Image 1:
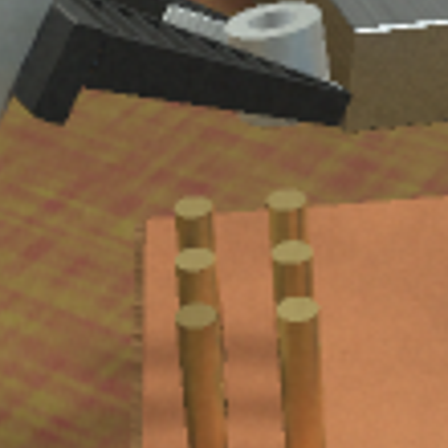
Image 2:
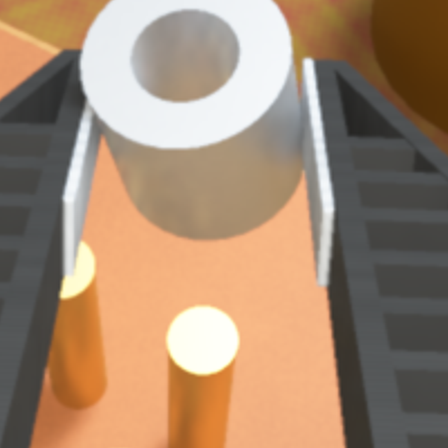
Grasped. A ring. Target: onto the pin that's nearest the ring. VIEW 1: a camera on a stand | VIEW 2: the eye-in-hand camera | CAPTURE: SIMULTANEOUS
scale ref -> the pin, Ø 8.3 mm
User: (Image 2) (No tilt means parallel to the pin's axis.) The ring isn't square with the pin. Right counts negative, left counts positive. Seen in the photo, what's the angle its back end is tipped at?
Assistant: 9°

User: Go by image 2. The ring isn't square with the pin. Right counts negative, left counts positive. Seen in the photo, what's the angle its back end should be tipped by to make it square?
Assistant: -9°

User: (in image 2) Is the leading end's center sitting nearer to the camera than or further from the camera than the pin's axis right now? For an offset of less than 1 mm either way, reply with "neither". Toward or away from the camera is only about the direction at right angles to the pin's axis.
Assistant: neither

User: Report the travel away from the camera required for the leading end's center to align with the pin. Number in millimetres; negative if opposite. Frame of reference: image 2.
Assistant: 0.0
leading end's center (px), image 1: (285, 108)
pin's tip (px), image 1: (297, 308)
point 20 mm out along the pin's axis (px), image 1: (292, 225)
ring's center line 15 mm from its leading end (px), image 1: (274, 33)
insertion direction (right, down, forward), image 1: [0.17, 0.81, 0.56]
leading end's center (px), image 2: (213, 157)
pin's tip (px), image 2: (202, 339)
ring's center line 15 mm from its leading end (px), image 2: (189, 71)
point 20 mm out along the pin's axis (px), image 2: (206, 272)
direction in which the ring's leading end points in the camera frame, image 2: [0.11, 0.51, 0.85]
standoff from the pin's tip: 46.0 mm
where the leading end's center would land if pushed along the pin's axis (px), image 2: (202, 340)
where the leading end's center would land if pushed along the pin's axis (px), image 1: (297, 308)
